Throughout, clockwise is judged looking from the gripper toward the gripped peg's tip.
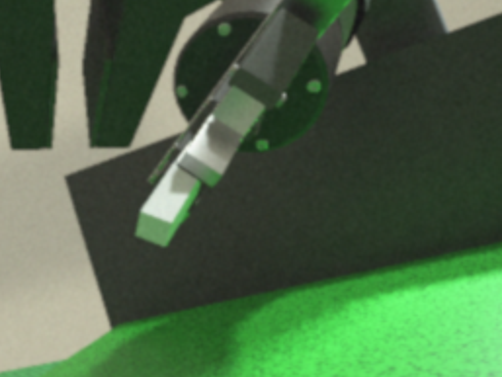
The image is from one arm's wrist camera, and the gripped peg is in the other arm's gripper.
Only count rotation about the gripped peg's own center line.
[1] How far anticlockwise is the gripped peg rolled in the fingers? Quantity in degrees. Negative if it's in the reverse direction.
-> -20

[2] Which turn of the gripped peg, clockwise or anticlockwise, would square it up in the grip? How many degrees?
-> anticlockwise, 20°
